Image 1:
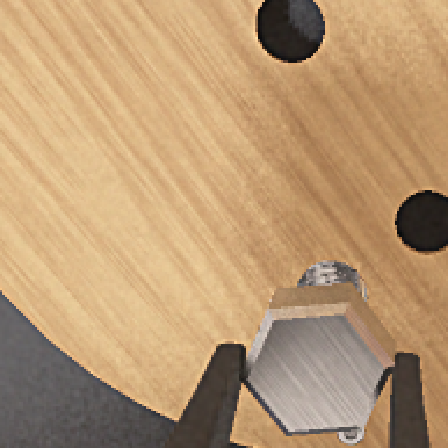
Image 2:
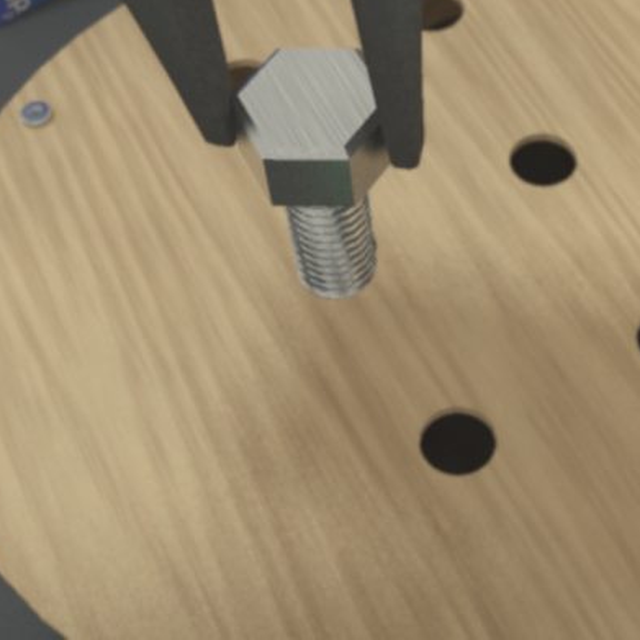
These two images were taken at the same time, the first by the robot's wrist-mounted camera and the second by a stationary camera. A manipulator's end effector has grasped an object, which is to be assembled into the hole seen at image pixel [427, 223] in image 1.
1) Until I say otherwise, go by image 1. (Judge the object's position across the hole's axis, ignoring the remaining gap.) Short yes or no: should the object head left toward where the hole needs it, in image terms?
No
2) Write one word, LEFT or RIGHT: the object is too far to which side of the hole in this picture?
LEFT
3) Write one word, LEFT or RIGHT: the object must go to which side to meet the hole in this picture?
RIGHT
